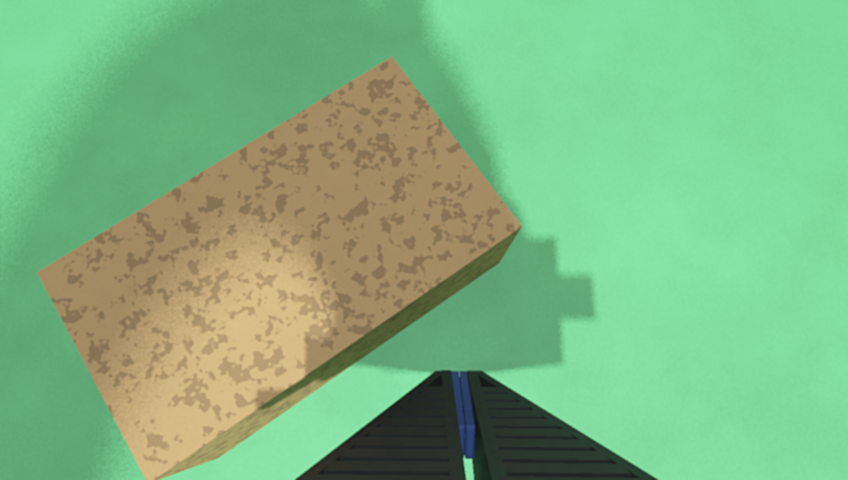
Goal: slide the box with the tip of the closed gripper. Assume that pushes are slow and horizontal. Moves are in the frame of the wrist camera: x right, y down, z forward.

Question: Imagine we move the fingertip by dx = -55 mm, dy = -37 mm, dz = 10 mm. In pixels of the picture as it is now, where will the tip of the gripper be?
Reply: (281, 257)

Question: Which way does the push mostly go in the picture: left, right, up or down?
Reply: left

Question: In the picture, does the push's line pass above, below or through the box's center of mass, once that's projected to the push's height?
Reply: Through it

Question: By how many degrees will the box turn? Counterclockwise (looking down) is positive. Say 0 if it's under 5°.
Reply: 0
